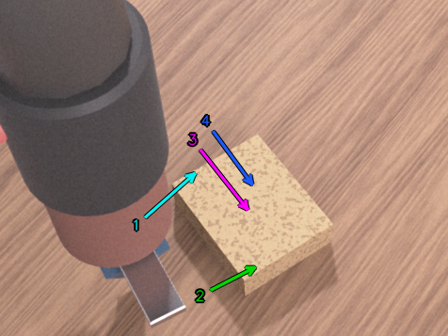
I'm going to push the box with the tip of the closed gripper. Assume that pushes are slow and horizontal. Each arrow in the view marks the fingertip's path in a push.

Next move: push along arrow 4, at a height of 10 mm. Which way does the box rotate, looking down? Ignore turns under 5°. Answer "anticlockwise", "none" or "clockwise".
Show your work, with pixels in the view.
The push goes from [213, 131] to [251, 183].
In the view, it goes mostly down.
The center of mass is at [251, 212].
The push's line passes right of the center of mass.
Pushing down, right of the center of mass, turns it clockwise.
Answer: clockwise
